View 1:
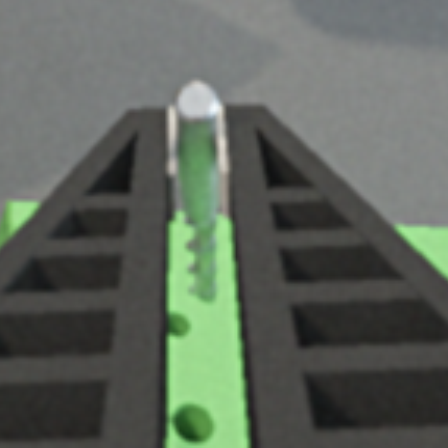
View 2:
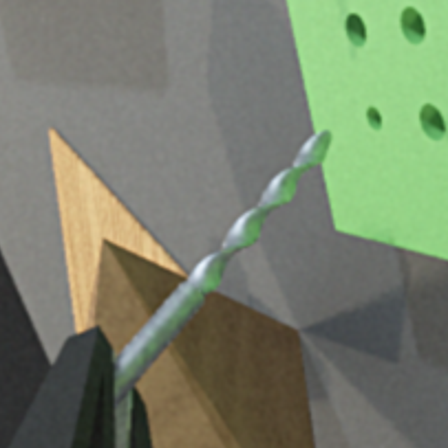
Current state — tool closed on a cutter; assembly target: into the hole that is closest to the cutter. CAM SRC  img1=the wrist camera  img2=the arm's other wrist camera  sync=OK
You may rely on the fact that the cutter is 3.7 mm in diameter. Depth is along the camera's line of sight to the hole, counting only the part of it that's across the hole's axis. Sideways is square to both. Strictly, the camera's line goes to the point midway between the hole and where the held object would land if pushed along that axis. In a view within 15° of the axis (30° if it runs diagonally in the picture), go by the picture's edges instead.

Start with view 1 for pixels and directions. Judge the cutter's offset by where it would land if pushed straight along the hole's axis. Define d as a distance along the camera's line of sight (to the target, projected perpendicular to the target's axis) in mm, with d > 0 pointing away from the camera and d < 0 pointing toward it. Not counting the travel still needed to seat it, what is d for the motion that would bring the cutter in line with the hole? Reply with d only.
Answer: 2.6
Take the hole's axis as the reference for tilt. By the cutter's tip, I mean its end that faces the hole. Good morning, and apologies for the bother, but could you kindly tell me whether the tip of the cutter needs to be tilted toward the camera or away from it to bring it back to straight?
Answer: Toward
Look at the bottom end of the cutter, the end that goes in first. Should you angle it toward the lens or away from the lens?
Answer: toward
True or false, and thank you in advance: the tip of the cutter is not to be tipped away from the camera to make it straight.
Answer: True
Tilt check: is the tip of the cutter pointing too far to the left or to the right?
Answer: right
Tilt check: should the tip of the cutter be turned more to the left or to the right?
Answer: left
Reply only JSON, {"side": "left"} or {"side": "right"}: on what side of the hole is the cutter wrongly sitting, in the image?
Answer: {"side": "right"}
